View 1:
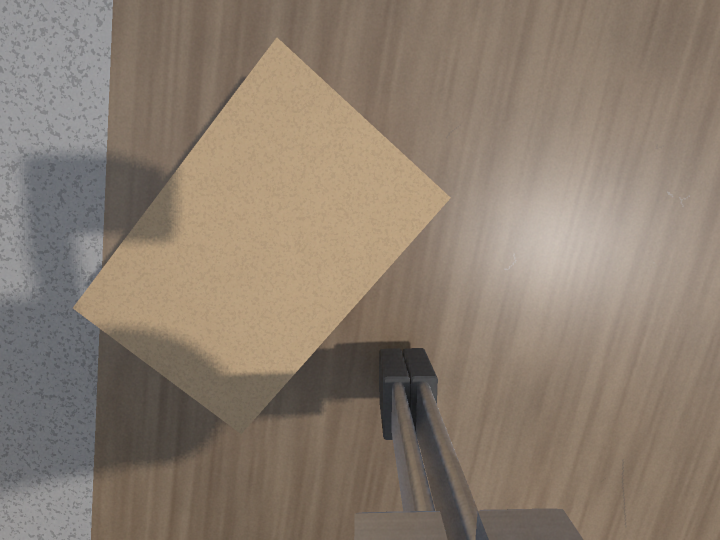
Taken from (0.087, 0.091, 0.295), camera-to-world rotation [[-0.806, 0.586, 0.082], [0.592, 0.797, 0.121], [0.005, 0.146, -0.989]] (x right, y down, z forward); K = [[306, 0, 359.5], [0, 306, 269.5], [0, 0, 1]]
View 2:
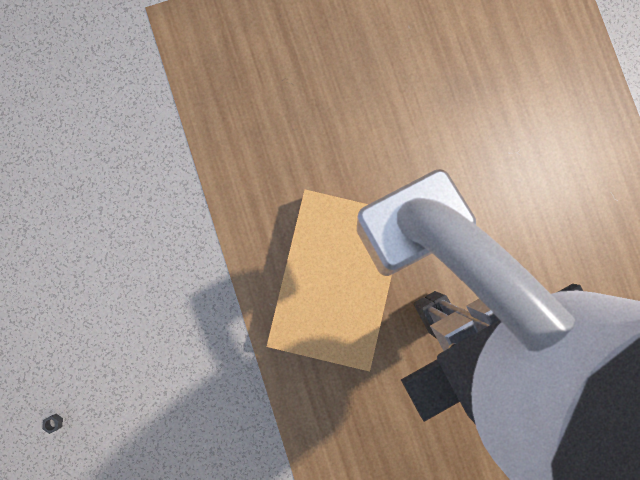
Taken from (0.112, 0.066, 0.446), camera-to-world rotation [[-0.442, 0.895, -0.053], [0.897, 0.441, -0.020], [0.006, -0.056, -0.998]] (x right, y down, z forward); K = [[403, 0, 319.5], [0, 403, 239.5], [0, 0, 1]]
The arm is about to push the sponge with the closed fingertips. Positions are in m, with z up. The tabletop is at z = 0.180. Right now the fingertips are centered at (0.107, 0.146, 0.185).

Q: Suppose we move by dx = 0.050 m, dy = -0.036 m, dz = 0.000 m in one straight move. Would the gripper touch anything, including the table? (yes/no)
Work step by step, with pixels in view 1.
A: Path of the gripper's tip: (401, 375) to (238, 378)
Height above the table: 0.005 m to 0.005 m
After 0.029 m, a finger hits the sponge at (300, 351).
Answer: yes

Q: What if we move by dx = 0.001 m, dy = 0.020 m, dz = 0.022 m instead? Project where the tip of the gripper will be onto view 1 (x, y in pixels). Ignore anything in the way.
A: (444, 457)

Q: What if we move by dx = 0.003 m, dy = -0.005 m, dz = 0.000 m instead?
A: (386, 369)

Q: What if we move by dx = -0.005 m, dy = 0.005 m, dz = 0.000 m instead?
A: (419, 378)

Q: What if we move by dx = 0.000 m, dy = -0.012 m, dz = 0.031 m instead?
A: (392, 398)
